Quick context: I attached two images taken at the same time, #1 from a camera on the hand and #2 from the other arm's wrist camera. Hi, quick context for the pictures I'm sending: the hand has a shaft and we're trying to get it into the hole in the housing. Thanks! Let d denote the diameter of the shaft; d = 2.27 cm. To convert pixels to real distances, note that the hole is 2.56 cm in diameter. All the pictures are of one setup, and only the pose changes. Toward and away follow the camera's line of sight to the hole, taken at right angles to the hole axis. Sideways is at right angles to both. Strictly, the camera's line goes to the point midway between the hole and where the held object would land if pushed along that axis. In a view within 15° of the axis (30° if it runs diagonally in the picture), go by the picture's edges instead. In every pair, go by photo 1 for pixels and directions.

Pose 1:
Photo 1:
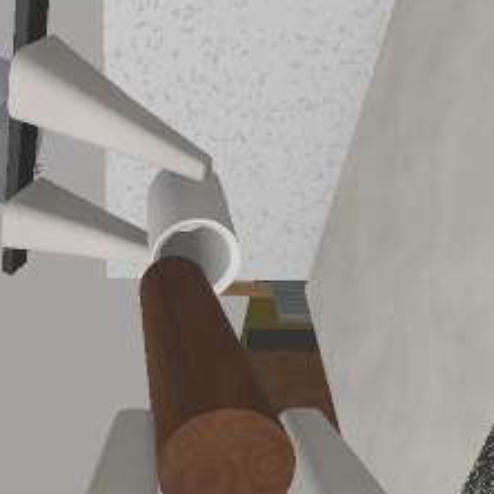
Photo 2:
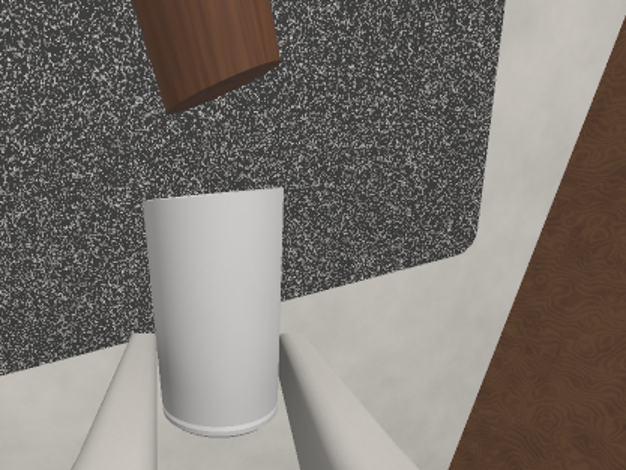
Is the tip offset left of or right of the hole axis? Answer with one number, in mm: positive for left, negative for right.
8
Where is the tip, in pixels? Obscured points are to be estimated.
x=173, y=290

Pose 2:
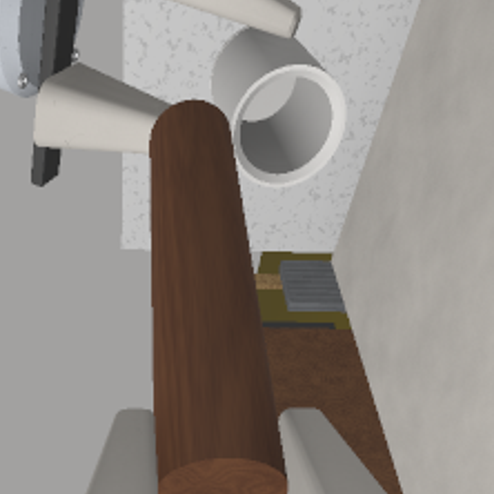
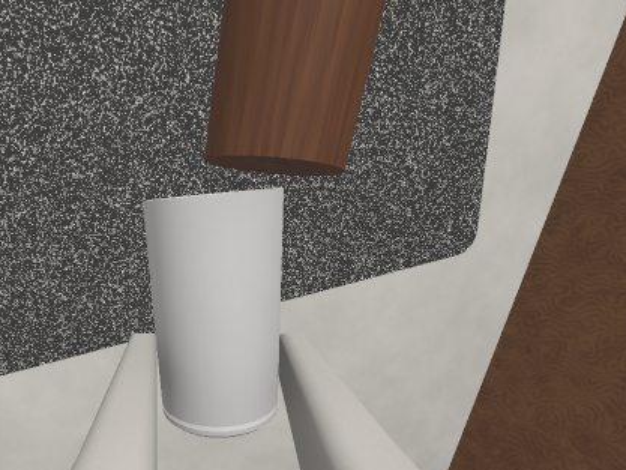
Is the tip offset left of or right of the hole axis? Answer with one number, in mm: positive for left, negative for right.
25
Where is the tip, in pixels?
x=190, y=141

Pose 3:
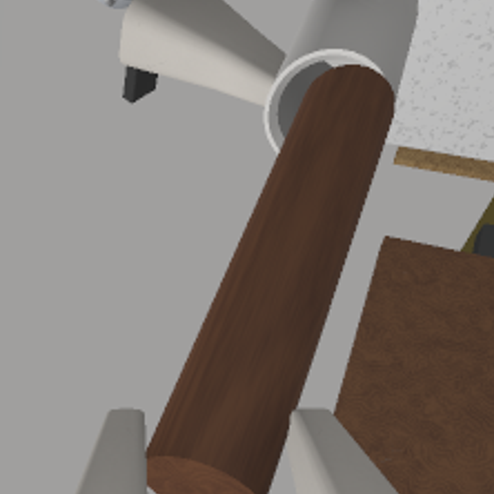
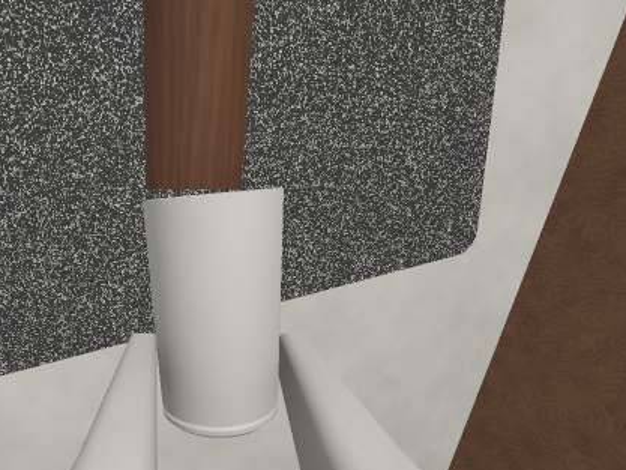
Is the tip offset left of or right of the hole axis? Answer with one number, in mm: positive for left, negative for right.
-5
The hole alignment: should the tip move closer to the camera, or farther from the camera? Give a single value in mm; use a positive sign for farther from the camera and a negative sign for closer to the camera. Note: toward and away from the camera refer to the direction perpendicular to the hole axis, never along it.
3
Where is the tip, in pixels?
x=346, y=110

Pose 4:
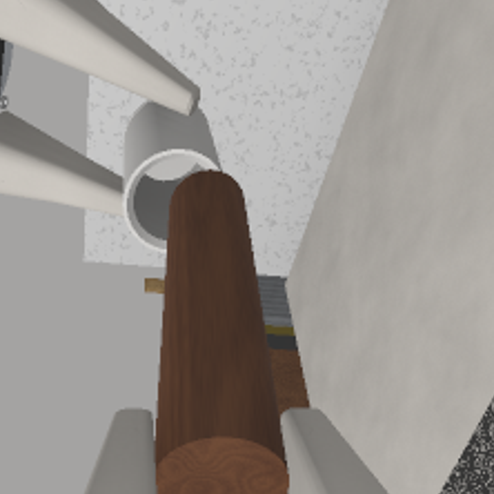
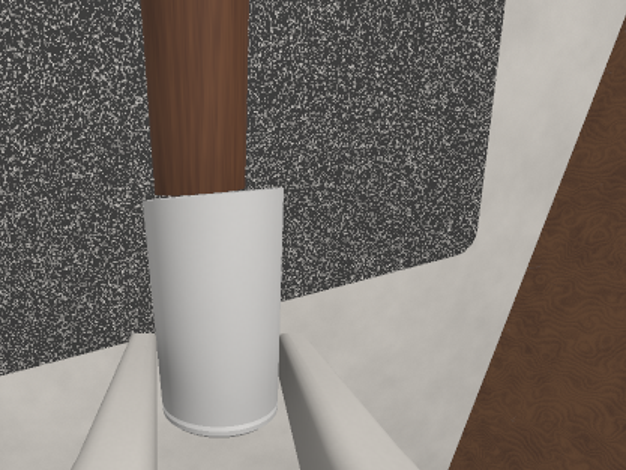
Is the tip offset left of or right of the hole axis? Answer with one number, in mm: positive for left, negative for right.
-9
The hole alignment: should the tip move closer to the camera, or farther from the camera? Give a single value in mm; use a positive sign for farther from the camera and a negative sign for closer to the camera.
-3
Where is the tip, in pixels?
x=206, y=208

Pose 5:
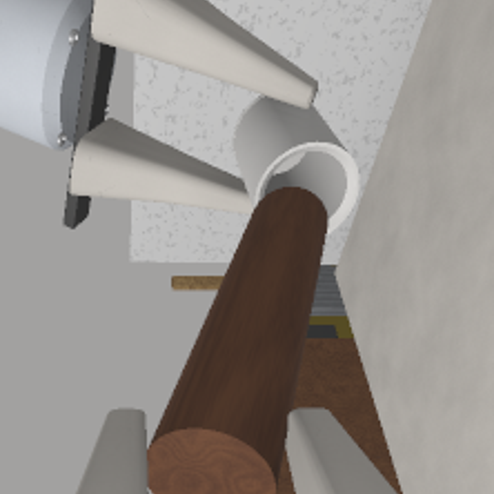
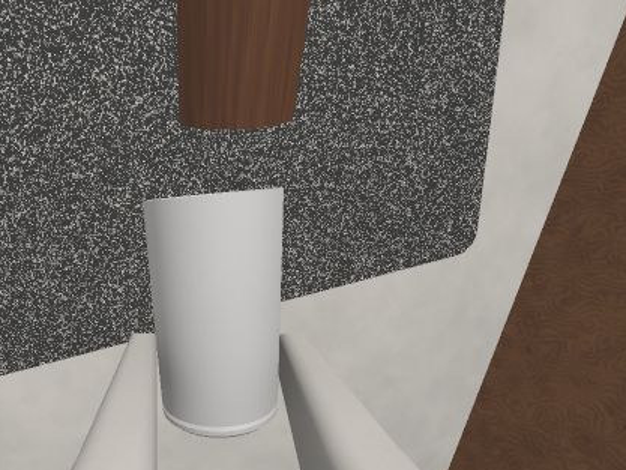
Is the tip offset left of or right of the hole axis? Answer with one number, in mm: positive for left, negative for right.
8
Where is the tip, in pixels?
x=288, y=225

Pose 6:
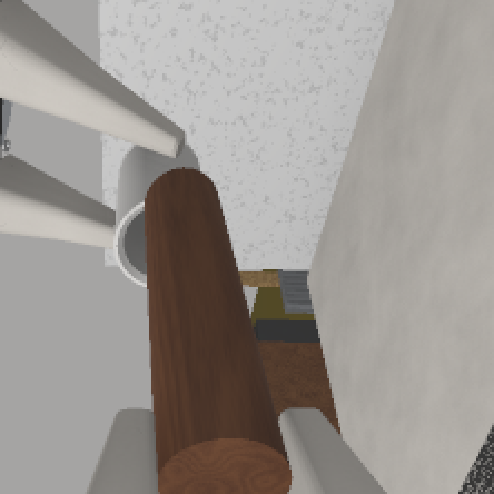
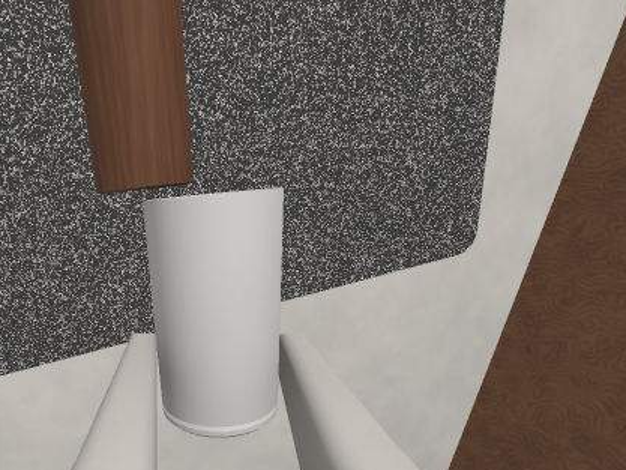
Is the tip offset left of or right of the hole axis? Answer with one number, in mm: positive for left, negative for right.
-7
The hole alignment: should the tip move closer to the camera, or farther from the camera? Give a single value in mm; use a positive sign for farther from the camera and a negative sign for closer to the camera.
14
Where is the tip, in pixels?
x=181, y=205
